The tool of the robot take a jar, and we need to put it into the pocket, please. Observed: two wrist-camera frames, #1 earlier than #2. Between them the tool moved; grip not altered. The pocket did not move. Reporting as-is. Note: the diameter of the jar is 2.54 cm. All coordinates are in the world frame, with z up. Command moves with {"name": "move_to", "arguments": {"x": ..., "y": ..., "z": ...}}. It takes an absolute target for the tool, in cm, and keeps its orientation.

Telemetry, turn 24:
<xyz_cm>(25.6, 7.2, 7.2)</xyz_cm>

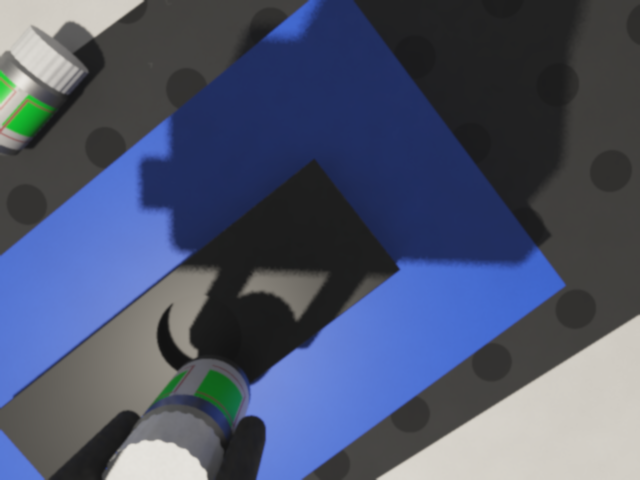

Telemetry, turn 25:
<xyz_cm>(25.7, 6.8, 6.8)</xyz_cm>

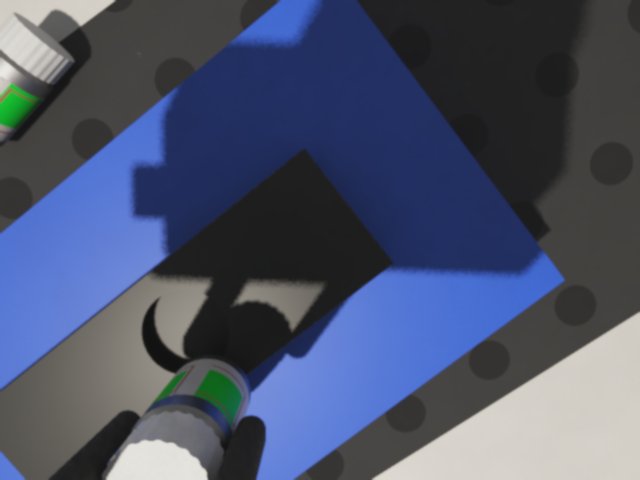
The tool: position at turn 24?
(25.6, 7.2, 7.2)
